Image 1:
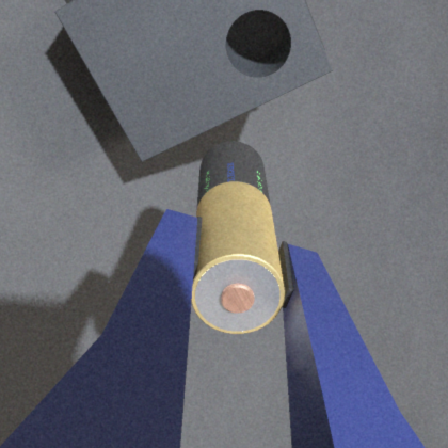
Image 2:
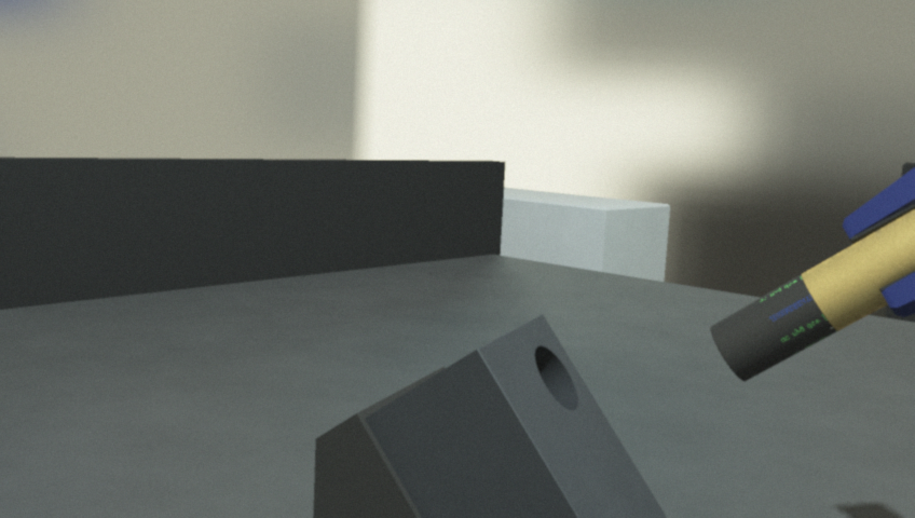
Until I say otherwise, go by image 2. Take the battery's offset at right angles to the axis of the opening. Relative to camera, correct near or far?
Near
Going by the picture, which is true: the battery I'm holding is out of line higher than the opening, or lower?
lower
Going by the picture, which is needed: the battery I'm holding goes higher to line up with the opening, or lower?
higher
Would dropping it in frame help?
No
